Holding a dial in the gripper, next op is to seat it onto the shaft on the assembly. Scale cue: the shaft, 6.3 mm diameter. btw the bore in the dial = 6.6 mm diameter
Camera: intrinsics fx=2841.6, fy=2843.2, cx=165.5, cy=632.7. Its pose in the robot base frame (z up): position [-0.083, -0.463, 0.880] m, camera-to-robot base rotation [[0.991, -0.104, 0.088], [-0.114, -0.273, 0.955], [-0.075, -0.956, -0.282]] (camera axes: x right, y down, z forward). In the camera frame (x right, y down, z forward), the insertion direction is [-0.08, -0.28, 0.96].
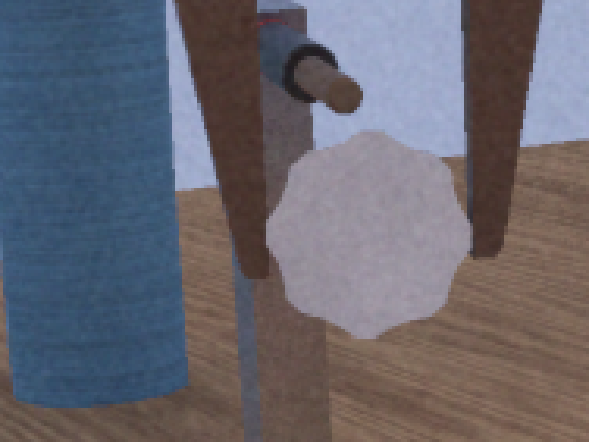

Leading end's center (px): x=368, y=230
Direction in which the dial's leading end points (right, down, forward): [0.07, -0.18, 0.98]
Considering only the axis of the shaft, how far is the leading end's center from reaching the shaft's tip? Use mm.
Unclear when looking along the axis: about 0 to 13 mm. A look from the side would settle it.
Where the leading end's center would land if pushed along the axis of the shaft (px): x=366, y=228
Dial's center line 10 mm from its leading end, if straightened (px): x=377, y=239
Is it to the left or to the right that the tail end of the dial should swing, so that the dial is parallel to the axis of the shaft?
Right
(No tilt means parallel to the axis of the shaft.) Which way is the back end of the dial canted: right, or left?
It's canted left.
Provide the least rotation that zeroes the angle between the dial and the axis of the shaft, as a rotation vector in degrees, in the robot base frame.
[6, 0, 8]
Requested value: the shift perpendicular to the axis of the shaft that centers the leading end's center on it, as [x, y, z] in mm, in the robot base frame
[-2.3, 0.1, 22.6]
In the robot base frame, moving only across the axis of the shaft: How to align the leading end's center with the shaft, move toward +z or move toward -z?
+z
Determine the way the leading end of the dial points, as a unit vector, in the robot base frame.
[0.18, 0.98, -0.11]
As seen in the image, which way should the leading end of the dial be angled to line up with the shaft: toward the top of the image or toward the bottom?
top
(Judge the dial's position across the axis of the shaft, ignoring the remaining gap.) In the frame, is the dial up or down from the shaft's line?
It's down from the line in the frame.
